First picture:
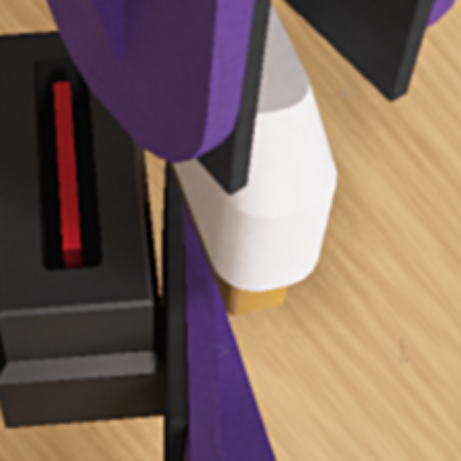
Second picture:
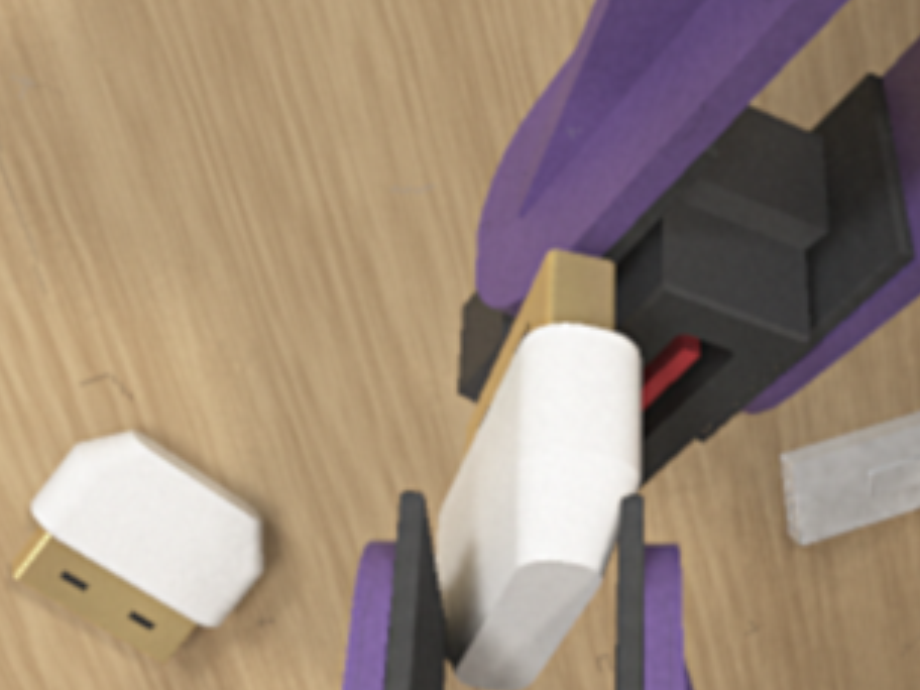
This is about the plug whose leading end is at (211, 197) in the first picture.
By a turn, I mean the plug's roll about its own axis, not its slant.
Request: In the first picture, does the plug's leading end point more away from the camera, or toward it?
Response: away
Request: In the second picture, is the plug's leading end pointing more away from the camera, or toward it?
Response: away
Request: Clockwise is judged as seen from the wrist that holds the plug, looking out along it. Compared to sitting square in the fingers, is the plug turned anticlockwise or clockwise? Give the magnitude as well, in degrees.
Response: 18° clockwise
